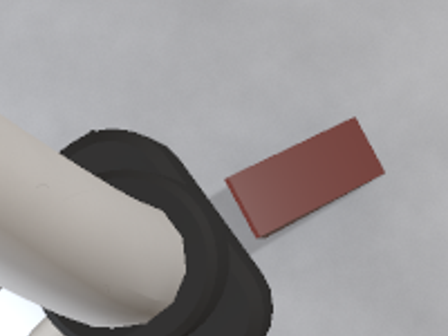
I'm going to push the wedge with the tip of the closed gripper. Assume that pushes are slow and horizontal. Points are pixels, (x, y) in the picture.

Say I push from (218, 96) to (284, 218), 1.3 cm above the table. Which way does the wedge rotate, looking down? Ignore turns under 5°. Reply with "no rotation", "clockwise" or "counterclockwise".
counterclockwise
